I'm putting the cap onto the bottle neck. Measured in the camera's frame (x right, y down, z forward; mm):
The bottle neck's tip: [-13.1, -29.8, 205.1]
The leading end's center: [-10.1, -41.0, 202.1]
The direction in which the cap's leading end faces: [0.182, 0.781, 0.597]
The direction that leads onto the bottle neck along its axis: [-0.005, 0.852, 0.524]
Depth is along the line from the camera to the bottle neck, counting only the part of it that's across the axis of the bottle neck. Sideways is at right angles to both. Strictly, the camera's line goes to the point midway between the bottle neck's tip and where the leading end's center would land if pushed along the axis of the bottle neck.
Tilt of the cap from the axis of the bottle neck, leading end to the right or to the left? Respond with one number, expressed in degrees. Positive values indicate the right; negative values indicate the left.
11
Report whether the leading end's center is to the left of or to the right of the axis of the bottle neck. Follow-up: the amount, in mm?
right, 3.2 mm
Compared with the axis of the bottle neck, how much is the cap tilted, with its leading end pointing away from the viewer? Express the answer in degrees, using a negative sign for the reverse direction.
5
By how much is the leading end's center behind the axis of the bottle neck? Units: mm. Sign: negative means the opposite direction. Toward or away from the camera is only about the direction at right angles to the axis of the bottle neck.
3.2
